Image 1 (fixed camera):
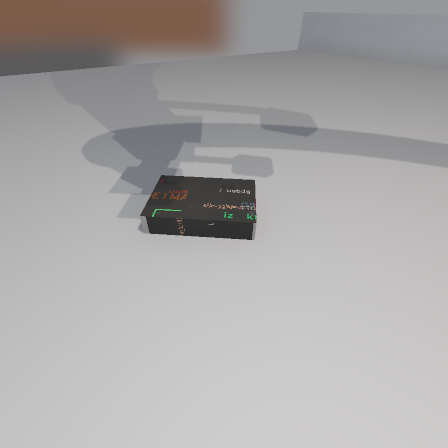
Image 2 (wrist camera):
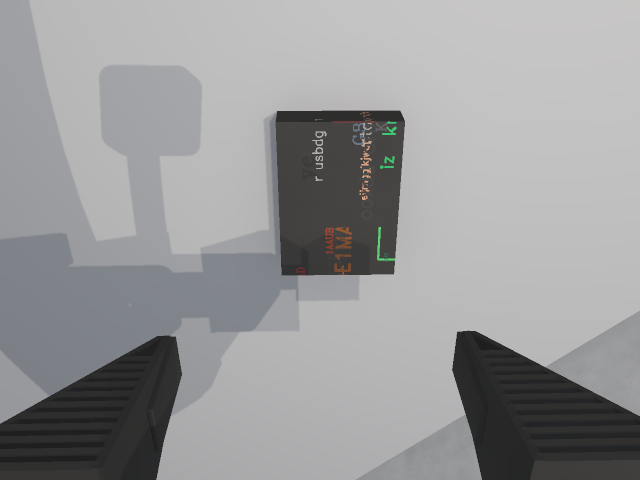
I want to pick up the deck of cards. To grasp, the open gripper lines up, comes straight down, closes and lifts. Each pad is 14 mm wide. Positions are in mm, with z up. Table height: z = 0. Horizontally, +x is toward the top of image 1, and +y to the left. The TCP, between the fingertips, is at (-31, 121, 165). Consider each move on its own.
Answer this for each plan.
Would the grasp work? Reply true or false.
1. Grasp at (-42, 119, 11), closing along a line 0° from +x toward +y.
true
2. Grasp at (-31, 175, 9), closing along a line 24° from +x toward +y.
false
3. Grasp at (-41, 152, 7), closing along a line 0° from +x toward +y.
true
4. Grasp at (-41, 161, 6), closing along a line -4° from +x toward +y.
true
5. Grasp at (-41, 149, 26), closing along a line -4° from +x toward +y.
false
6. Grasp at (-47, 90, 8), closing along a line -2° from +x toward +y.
false
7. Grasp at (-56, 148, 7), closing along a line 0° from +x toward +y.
false
